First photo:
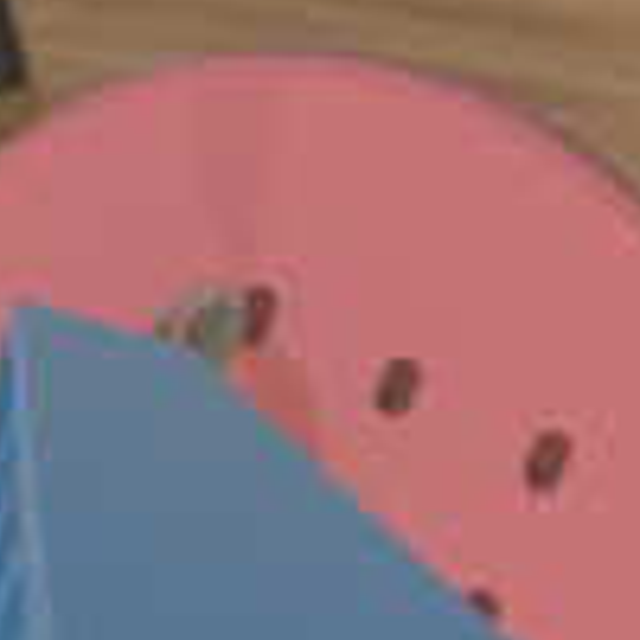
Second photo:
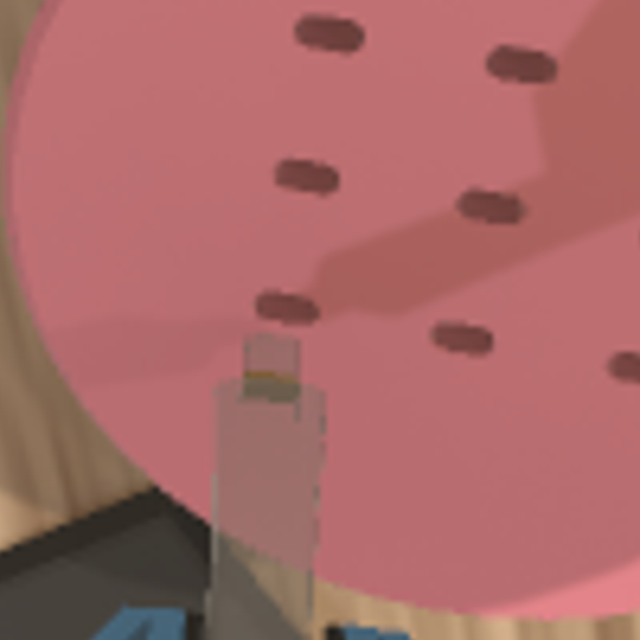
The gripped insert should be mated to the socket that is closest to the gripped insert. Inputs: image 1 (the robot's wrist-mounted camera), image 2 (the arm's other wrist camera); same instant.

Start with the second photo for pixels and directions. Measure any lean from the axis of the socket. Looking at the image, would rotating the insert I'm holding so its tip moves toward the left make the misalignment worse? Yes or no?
Yes

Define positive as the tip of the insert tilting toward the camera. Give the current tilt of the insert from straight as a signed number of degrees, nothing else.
4

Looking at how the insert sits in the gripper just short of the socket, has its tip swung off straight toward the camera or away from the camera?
Its tip has swung 4° toward the camera.

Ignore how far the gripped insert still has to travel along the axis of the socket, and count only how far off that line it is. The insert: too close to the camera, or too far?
Too far
